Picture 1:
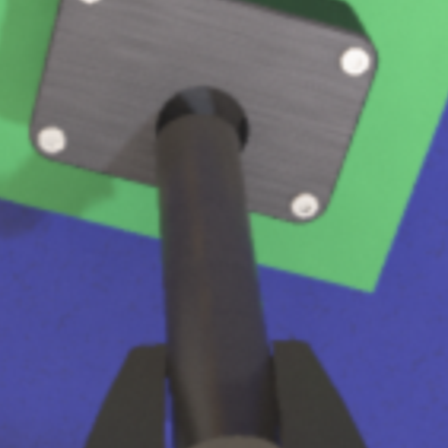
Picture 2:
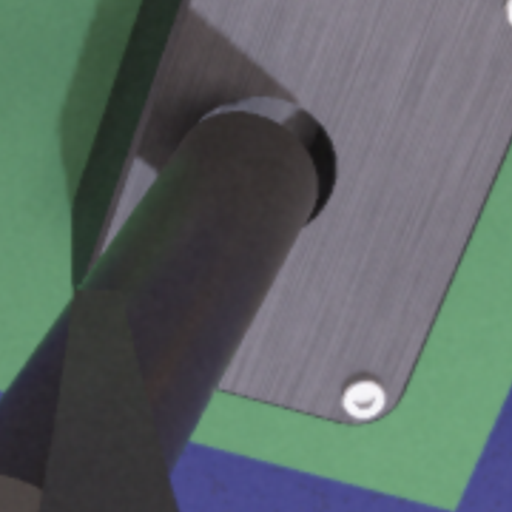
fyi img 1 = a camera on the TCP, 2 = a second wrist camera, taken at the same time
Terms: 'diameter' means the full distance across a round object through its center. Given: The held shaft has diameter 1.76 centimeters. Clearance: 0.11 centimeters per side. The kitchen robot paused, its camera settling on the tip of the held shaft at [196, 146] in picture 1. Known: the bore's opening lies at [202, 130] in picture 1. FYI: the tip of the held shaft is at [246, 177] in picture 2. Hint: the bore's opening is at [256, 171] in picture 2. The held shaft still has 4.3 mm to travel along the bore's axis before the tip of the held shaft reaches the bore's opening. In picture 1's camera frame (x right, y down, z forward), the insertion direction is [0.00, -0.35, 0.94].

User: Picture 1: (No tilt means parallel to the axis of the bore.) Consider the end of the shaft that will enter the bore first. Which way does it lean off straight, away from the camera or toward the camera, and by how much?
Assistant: Toward the camera, 21°

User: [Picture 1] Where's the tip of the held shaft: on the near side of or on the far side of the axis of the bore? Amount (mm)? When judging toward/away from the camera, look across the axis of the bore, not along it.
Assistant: Far side, 1.8 mm

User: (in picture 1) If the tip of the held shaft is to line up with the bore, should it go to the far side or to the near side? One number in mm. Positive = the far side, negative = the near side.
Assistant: -1.8

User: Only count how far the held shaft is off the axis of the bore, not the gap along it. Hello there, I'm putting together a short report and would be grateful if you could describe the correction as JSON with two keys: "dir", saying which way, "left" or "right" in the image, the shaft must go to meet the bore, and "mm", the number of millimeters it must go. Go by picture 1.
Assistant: {"dir": "right", "mm": 1.1}

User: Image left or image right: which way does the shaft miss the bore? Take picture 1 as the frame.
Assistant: Image left

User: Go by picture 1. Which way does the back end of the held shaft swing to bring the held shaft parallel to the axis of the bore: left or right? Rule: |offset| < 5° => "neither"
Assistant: neither

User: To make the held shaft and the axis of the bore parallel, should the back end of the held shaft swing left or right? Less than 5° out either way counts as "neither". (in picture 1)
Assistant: neither
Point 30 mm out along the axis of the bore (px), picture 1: [203, 188]
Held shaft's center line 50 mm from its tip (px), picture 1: [217, 343]
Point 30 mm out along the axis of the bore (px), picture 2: [284, 288]
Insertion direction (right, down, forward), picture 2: [0.00, -0.35, 0.94]
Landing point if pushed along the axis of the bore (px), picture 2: [242, 162]
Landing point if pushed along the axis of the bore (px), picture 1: [196, 138]

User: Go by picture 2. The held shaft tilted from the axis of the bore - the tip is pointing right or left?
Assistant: Right

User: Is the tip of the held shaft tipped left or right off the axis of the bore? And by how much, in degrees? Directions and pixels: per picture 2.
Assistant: Right, 22°
